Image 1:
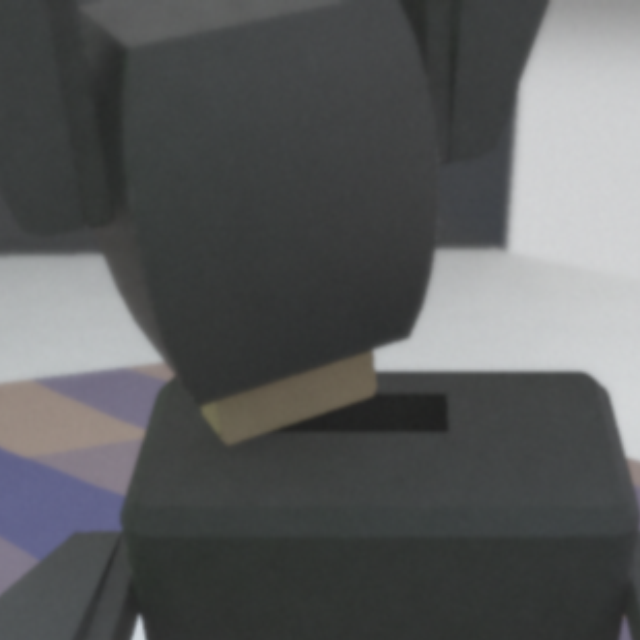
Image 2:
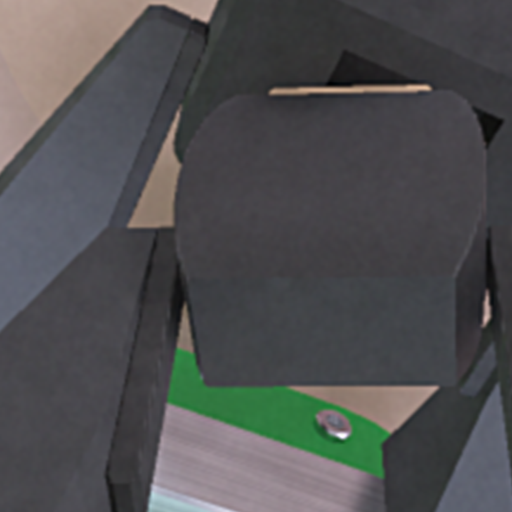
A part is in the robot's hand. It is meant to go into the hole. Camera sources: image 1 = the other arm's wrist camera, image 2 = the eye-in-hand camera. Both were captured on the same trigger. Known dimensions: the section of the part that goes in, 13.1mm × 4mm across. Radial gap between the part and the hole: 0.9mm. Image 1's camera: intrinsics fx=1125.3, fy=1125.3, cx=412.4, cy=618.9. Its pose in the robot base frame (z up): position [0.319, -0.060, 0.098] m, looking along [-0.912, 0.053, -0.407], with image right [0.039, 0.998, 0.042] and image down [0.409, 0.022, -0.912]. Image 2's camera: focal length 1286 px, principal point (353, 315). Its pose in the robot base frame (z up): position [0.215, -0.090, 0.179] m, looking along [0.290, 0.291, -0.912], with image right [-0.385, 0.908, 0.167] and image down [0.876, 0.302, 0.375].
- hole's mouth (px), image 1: (354, 412)
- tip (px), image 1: (291, 408)
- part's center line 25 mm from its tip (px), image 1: (246, 71)
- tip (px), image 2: (351, 107)
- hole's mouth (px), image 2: (409, 113)
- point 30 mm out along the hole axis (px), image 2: (424, 340)
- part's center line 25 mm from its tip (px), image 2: (329, 294)
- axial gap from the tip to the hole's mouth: 1.0 mm
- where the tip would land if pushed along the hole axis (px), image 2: (351, 101)
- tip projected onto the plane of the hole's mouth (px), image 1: (292, 419)
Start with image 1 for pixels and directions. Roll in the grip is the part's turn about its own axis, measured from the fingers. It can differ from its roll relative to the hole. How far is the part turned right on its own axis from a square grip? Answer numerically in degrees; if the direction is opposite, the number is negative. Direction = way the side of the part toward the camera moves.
3
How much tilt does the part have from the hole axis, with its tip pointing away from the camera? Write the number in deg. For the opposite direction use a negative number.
2
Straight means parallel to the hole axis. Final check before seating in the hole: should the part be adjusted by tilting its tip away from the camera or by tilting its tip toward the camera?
It should be adjusted by tilting its tip 2° toward the camera.
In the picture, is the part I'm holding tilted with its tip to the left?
No
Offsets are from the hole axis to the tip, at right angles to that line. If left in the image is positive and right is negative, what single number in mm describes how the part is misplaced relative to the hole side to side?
+4.9 mm
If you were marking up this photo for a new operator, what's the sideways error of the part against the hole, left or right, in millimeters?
Left, 4.9 mm
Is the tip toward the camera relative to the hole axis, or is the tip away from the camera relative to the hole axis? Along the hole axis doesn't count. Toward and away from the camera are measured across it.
toward
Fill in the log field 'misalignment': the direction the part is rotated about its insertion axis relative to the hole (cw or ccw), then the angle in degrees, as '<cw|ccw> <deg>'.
ccw 29
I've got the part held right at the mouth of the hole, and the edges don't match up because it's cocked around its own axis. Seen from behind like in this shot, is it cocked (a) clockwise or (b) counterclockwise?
b
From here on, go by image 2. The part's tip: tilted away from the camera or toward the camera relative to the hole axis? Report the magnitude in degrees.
toward, 1 degree
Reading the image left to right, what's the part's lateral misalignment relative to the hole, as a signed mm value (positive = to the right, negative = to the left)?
-4.8 mm
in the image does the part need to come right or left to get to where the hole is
right
